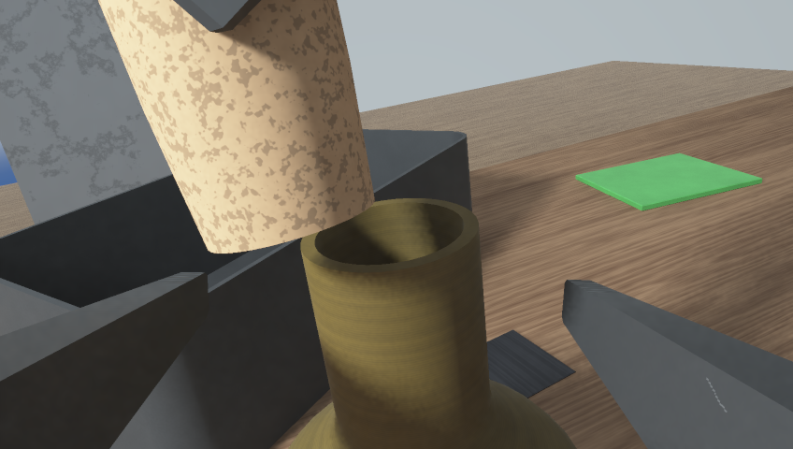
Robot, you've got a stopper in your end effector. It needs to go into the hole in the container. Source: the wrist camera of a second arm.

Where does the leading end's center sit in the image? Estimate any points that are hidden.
(292, 221)

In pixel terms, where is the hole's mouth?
(389, 229)

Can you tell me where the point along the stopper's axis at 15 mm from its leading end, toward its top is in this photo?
(264, 131)

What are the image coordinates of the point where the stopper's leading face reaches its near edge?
(285, 242)

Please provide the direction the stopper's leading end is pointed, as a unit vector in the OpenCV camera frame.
[0.25, 0.94, 0.23]

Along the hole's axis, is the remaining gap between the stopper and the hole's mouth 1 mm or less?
No

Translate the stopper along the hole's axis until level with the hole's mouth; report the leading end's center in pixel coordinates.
(308, 293)

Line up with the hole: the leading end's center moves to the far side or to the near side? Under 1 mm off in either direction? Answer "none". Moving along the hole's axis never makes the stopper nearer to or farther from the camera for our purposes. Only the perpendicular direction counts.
Far side

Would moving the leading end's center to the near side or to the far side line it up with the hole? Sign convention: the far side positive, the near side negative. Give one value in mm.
21.4

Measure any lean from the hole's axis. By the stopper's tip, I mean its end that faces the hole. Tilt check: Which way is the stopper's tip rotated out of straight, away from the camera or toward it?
The tip is rotated 9° toward the camera.

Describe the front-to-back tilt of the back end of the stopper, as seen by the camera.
Leaning away from the camera

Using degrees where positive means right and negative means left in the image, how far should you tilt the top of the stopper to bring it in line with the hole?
6°
